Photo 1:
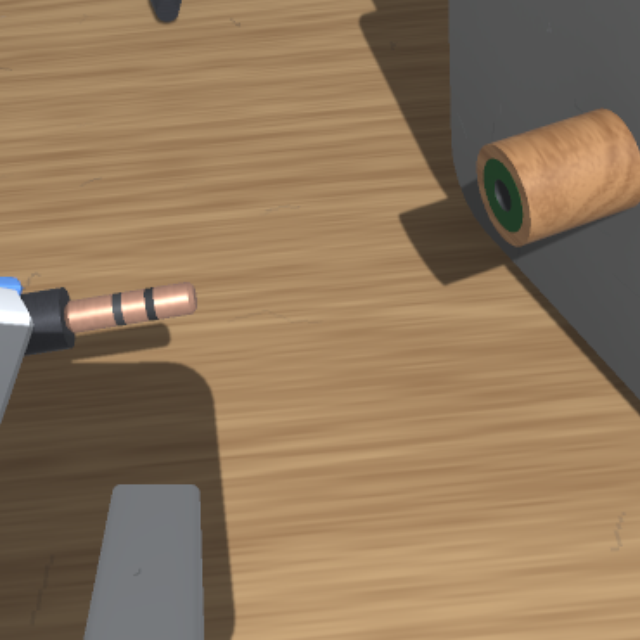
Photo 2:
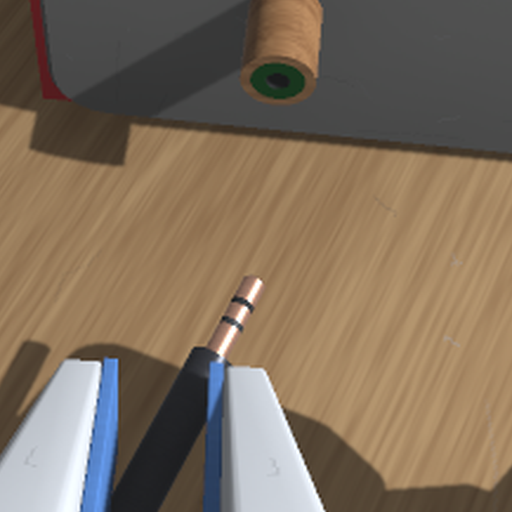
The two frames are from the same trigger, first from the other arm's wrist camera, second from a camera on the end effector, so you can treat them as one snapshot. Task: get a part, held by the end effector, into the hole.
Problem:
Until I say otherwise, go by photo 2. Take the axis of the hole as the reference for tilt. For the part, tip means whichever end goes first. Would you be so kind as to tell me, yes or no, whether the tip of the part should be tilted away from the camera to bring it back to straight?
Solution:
Yes
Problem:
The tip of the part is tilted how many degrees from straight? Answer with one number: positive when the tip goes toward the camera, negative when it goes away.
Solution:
+6°
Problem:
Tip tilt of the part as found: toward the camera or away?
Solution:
As found, the tip is tilted 6° toward the camera.
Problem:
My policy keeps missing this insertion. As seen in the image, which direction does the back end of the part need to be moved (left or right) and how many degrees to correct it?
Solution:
Right, 20 degrees
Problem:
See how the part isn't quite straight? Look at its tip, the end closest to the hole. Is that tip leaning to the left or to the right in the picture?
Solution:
Right
